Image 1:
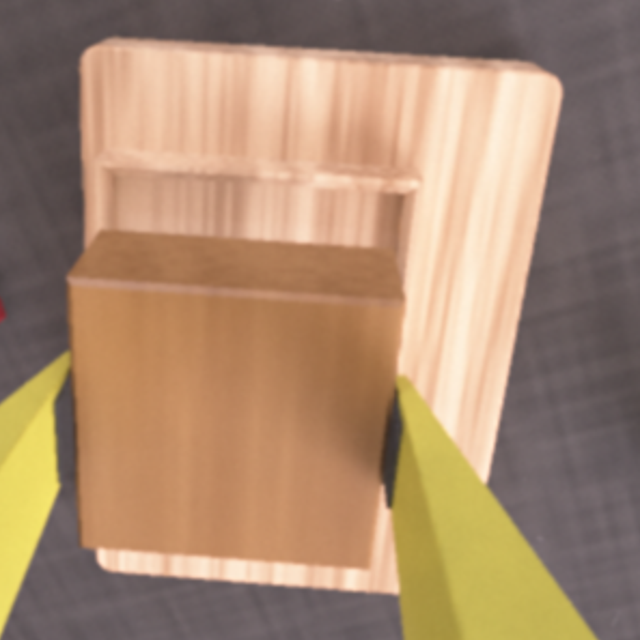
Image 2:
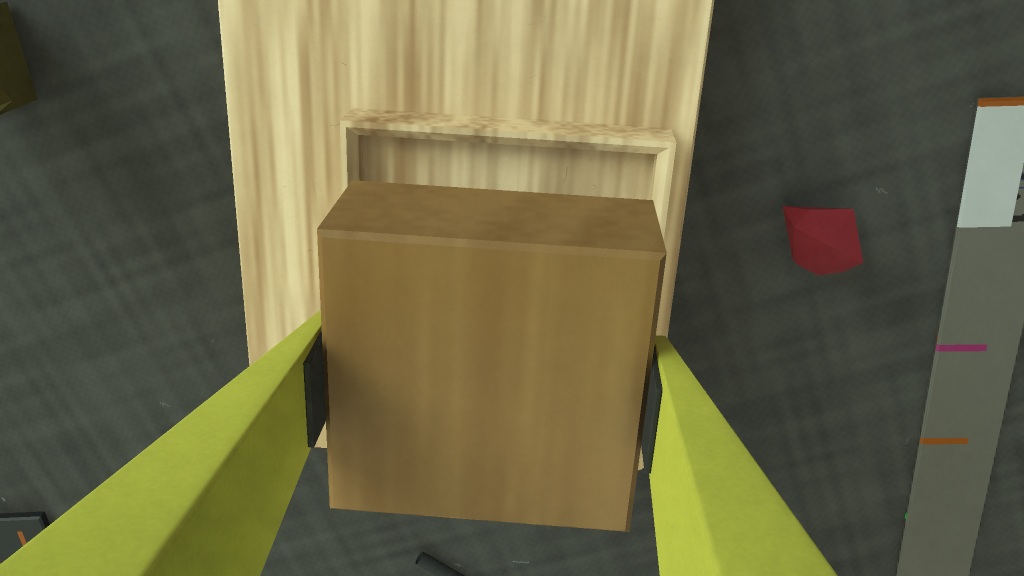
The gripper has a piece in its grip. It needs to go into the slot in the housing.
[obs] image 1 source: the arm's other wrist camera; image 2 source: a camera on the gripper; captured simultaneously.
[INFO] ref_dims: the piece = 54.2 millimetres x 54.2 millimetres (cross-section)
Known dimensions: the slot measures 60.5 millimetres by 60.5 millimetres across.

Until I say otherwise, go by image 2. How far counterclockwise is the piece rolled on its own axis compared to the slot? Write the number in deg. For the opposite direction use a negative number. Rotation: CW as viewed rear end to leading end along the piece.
0.0
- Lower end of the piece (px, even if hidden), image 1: (240, 366)
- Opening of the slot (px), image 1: (250, 320)
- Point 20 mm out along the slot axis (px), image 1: (243, 362)
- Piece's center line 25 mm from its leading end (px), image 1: (229, 432)
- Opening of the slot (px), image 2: (499, 284)
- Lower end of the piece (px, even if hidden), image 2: (495, 322)
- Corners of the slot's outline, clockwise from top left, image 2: (356, 137), (658, 157), (626, 414), (362, 395)
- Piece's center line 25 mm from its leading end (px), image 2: (484, 389)
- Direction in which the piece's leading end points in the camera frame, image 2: [0.06, -0.42, 0.91]
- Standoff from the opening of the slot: 20 mm
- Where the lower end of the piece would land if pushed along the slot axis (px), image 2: (502, 280)
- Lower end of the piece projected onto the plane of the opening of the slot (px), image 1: (247, 325)
